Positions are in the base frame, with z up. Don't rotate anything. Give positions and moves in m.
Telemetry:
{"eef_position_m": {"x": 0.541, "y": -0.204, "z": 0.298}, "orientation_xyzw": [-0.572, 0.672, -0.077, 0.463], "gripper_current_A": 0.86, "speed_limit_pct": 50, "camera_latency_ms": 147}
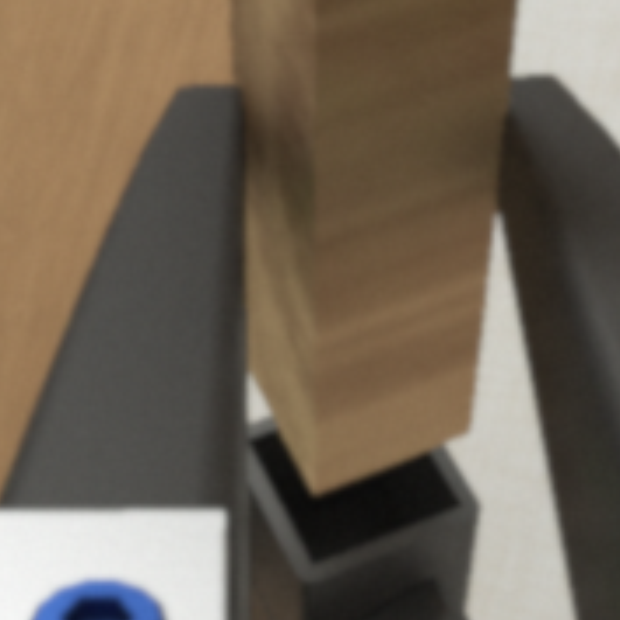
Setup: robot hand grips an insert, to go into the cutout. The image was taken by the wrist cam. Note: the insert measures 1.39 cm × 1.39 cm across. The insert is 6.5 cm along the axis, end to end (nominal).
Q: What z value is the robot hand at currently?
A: 0.298
